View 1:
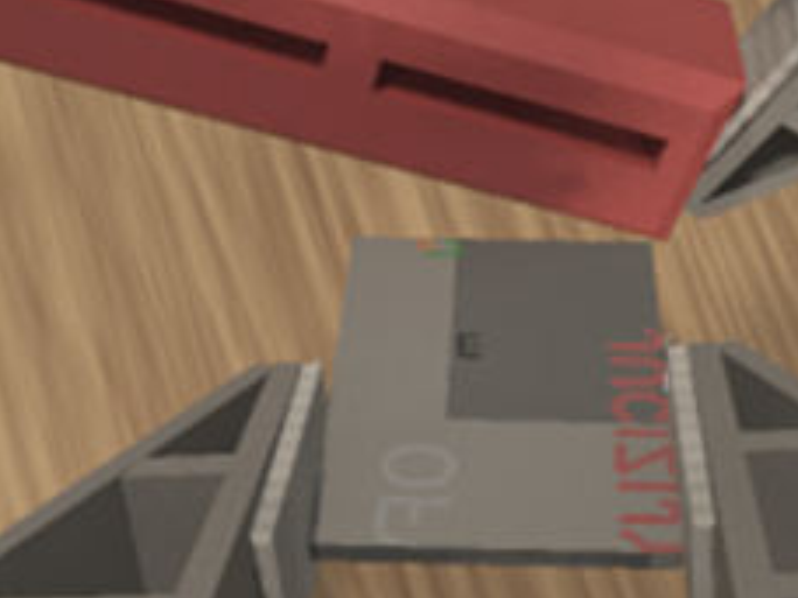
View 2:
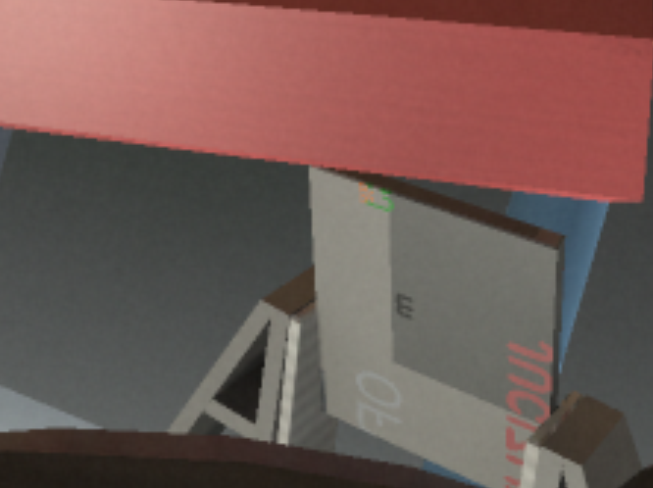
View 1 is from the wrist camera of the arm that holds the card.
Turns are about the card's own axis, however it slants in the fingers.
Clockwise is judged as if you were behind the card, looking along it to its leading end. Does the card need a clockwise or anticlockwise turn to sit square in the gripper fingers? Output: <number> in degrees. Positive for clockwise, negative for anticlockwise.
-5
